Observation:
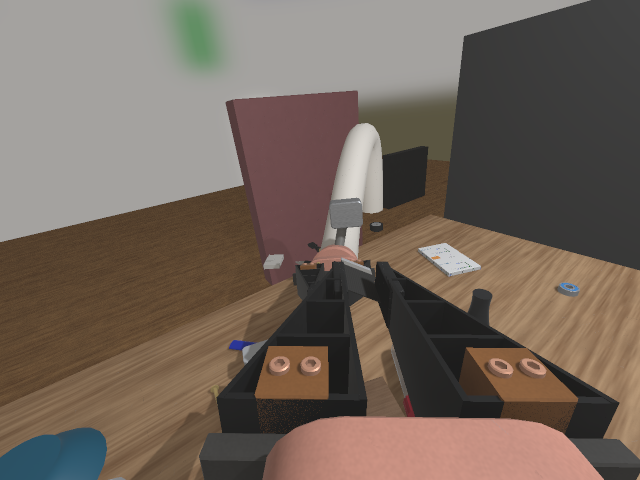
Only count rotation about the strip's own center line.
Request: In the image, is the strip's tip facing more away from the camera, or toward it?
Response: Away
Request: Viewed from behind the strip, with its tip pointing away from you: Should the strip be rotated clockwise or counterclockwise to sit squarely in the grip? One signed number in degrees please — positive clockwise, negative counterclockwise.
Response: -22
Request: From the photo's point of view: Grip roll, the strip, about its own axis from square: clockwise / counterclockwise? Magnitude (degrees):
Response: 22° clockwise
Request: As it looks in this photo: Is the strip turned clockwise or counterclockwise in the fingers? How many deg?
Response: 22° clockwise
